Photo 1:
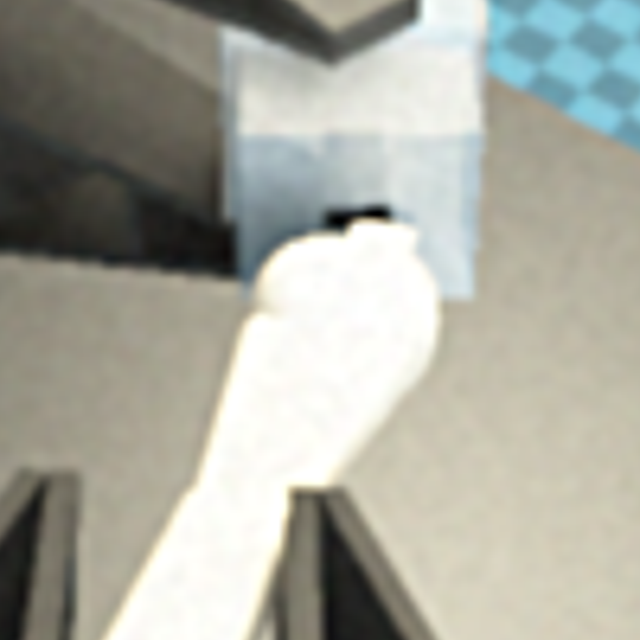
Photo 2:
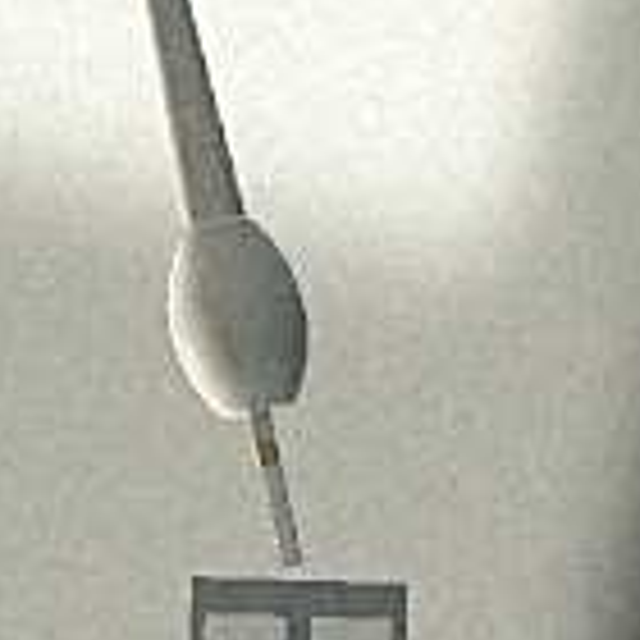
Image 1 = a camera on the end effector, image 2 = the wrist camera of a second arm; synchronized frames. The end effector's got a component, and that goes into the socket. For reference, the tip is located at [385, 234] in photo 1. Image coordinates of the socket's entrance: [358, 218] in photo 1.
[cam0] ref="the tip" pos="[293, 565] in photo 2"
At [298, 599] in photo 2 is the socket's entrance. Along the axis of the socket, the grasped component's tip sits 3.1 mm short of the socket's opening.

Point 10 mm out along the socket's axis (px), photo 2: [303, 473]
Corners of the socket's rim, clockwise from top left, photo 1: [326, 208], [390, 208], [390, 228], [326, 229]

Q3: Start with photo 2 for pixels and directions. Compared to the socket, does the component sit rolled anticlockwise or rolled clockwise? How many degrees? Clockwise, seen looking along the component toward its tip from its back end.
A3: Clockwise, 4°
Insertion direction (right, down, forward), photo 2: [-0.04, 0.99, -0.10]
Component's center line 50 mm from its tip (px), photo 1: [252, 504]

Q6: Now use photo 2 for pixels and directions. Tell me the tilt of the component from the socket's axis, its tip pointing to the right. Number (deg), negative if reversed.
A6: 15

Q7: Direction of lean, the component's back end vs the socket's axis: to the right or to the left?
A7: Left
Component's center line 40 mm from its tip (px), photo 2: [179, 53]
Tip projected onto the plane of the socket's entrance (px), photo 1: [383, 213]

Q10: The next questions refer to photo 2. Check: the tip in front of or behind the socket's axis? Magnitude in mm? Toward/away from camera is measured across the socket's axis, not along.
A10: Behind, 2.0 mm

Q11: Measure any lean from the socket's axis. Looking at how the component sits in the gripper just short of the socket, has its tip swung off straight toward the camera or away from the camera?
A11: Its tip has swung 12° away from the camera.
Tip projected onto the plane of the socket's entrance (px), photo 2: [292, 603]
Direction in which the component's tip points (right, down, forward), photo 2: [0.22, 0.97, 0.11]

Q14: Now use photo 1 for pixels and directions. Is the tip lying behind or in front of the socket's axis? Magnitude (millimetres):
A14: In front, 0.3 mm
